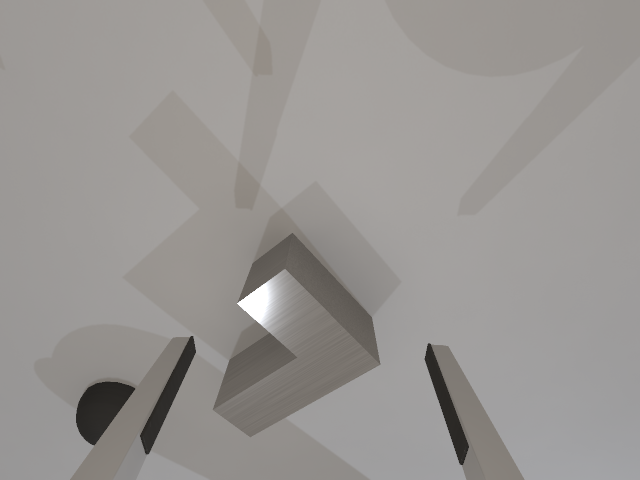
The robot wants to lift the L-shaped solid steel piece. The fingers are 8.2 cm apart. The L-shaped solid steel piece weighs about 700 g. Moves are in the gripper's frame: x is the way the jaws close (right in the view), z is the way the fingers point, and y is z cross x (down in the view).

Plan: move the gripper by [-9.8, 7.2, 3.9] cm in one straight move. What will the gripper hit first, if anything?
The L-shaped solid steel piece

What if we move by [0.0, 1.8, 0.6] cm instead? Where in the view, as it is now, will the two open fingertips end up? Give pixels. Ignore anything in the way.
[206, 367] and [414, 373]

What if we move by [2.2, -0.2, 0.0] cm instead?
[257, 342] and [490, 349]
